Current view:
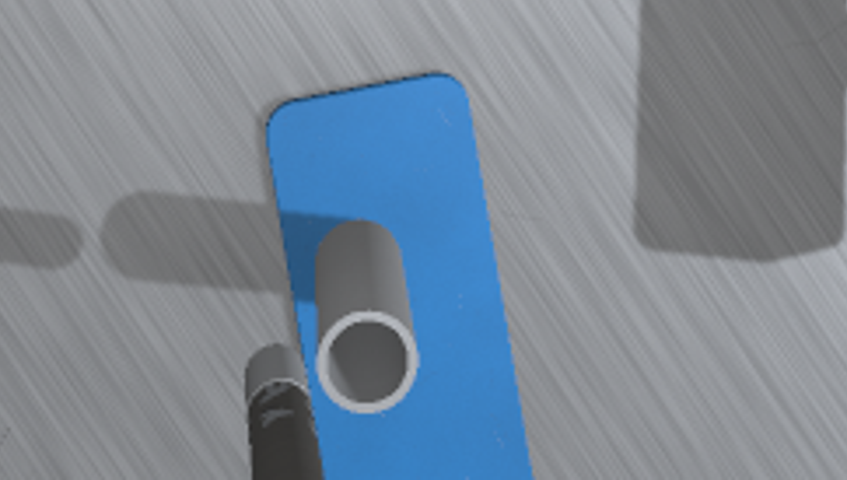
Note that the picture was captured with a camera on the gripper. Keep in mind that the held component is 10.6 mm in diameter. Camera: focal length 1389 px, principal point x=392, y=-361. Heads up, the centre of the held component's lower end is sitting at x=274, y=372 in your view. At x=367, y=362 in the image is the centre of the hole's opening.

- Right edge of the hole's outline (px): x=408, y=359
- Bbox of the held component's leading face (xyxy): [249, 347, 299, 398]

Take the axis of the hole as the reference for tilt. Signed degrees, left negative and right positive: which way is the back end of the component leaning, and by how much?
+4.6°

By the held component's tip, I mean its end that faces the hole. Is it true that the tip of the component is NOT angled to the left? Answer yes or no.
no

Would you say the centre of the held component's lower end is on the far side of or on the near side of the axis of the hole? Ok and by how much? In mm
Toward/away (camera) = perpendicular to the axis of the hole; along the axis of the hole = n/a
0.6 mm to the far side
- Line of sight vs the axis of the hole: 26.3°
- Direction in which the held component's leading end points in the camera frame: [-0.14, 0.06, 0.99]
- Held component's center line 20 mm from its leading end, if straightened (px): x=271, y=436
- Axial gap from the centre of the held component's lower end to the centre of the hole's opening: 0.7 mm
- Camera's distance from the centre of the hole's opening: 27.2 cm
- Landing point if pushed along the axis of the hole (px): x=274, y=370

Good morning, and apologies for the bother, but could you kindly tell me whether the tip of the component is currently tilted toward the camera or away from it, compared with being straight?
Away

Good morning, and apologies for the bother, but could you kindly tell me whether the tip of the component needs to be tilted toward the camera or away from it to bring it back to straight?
Toward
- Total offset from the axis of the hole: 16.1 mm
